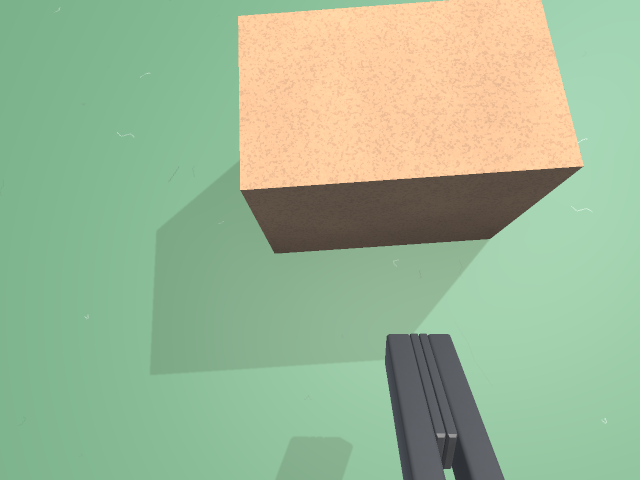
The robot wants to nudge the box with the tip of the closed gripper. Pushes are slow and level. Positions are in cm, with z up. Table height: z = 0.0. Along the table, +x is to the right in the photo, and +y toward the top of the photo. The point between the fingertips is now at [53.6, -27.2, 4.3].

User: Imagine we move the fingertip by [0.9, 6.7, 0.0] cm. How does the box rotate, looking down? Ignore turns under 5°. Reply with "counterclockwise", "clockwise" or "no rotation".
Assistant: counterclockwise
